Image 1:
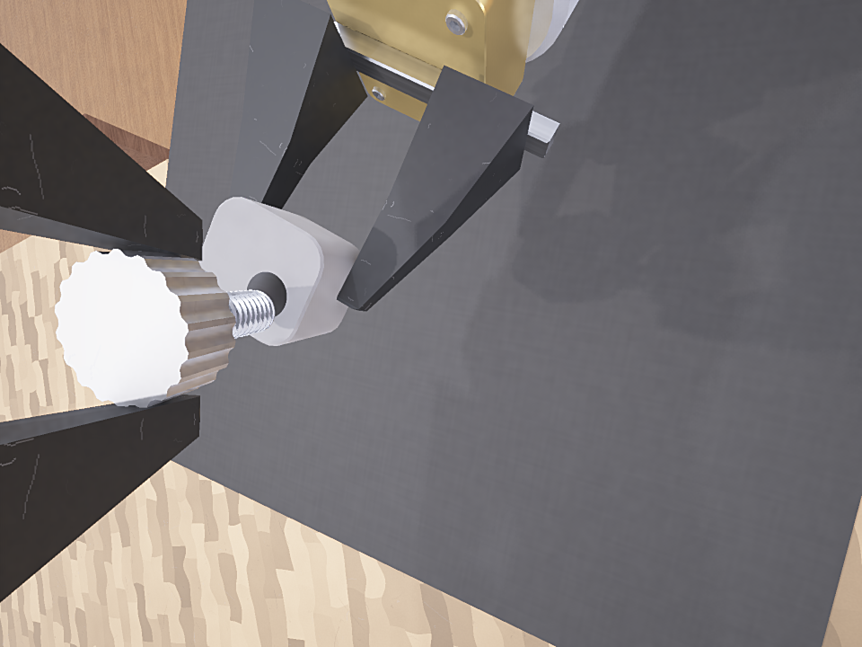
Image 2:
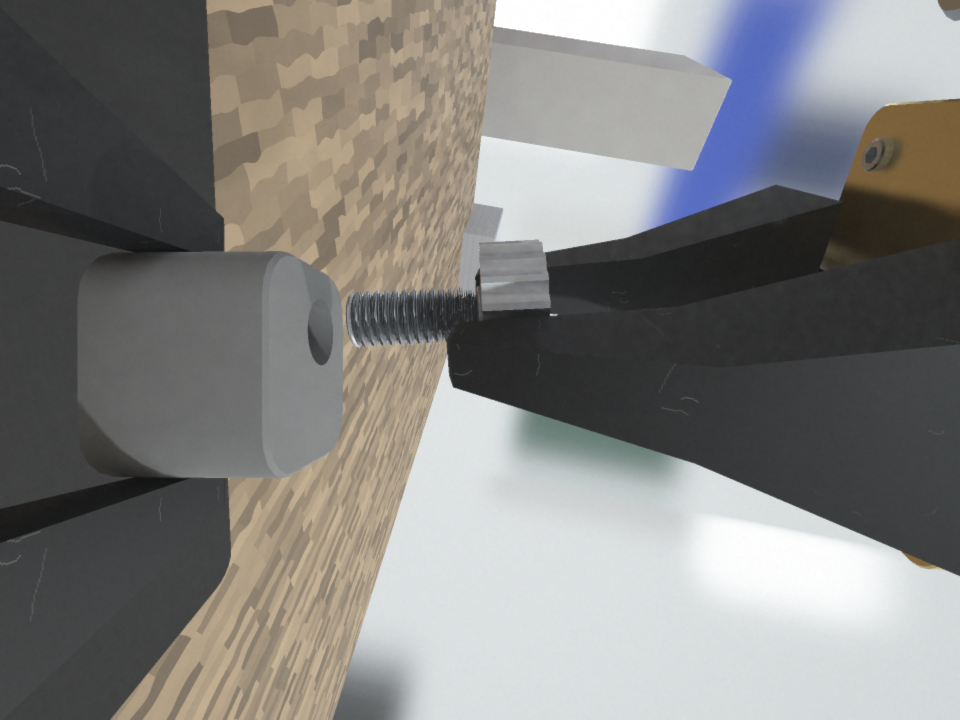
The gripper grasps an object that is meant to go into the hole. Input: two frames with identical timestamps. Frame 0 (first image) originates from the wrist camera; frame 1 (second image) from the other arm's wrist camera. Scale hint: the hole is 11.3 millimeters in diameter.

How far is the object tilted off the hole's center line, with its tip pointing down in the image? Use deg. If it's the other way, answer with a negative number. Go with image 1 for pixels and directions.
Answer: -2

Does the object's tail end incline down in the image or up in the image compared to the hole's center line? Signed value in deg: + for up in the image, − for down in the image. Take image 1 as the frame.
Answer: -2

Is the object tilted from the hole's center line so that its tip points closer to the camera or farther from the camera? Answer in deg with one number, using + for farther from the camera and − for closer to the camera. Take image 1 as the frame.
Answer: 2

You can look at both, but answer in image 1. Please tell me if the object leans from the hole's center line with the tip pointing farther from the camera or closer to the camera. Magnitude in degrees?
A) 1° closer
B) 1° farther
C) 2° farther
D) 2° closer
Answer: C
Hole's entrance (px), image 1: (266, 295)
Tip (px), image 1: (256, 311)
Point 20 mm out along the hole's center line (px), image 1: (199, 298)
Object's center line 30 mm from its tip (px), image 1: (135, 329)
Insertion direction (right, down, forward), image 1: [0.24, -0.11, 0.96]
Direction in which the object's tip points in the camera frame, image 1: [0.20, -0.14, 0.97]
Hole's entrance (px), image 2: (321, 332)
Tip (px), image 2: (354, 320)
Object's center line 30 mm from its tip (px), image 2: (524, 311)
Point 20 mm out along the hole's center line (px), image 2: (438, 332)
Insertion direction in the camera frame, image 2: [-1.00, 0.00, 0.03]
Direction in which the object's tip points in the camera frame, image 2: [-1.00, 0.04, 0.02]
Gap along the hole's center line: 4.7 mm
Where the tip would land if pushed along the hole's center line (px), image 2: (327, 320)
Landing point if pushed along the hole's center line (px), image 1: (269, 309)
